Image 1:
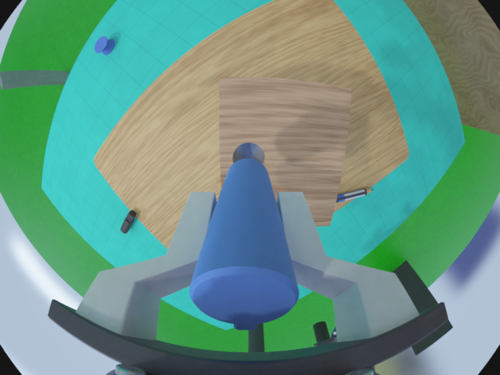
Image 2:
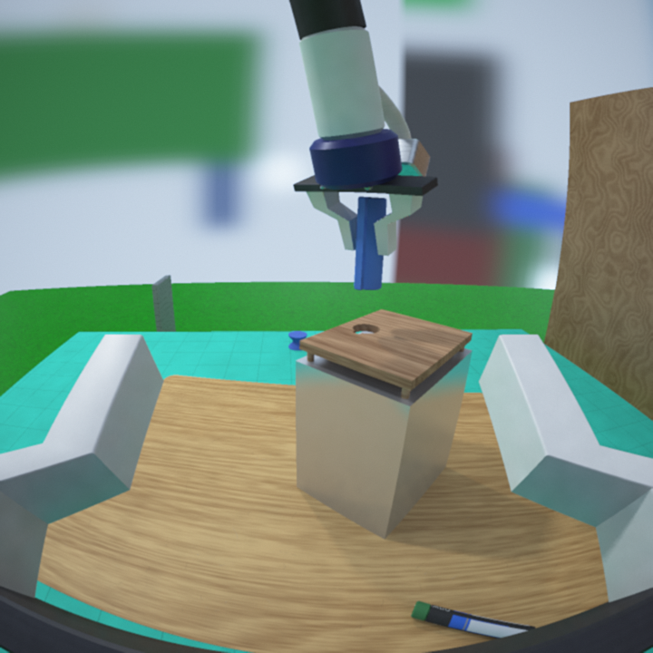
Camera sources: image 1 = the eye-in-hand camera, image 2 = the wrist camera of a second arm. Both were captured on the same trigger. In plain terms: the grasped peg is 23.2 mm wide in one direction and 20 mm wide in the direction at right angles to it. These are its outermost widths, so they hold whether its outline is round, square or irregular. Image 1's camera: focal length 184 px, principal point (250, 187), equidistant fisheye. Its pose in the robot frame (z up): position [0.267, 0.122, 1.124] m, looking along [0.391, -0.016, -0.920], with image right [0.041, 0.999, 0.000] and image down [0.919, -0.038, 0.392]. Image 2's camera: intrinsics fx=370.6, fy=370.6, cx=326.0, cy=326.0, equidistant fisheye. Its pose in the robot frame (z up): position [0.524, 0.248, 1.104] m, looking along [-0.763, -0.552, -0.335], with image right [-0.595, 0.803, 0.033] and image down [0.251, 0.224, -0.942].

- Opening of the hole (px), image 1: (248, 158)

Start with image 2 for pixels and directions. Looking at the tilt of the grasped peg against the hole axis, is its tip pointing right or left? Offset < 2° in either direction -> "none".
none
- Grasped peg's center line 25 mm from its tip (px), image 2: (369, 252)

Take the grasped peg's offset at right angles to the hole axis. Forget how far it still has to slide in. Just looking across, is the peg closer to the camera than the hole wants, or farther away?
closer

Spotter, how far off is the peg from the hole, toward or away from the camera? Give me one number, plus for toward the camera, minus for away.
+1.2 mm
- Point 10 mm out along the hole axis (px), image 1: (248, 162)
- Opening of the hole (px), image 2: (366, 328)
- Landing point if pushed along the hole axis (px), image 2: (364, 328)
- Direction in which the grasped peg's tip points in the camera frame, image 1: [0.00, -0.39, 0.92]
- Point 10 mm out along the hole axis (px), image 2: (367, 315)
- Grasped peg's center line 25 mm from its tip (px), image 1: (246, 203)
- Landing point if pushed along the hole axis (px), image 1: (248, 161)
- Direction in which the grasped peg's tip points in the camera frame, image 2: [-0.03, 0.94, 0.34]
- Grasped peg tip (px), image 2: (367, 287)
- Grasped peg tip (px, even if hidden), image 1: (247, 178)
